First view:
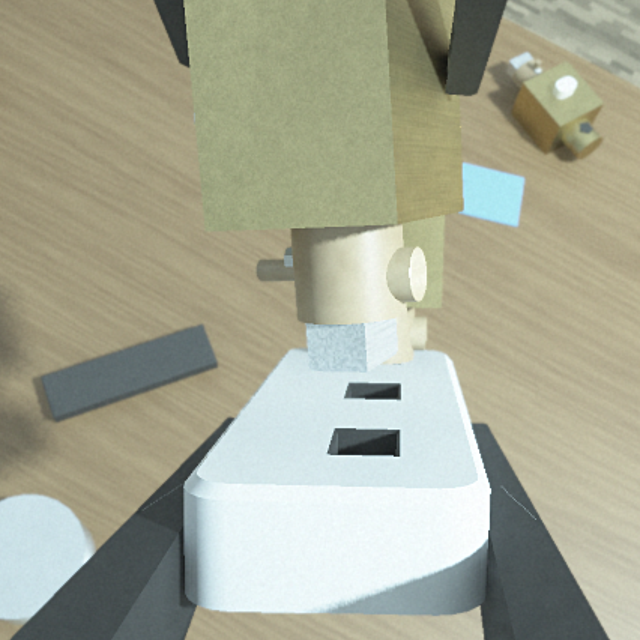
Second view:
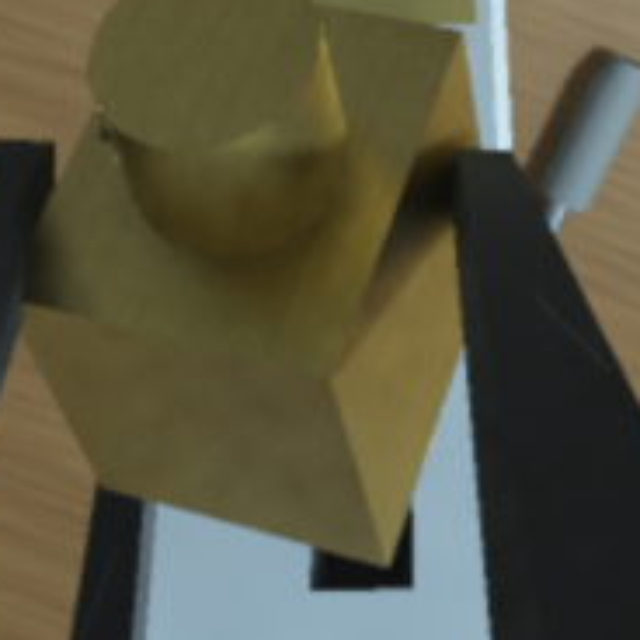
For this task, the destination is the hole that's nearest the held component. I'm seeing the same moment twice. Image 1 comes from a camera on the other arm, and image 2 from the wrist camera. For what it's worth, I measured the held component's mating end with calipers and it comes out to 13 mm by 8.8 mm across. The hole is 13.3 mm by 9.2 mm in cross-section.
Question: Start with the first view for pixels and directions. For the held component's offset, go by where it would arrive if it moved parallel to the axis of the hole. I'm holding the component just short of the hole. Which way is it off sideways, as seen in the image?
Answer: Left.
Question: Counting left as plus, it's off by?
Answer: 1.7 mm
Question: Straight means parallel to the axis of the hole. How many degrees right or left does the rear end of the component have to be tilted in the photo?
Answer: 5° right.
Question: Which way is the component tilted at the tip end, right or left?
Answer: Right
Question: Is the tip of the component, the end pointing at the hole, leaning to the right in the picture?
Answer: Yes
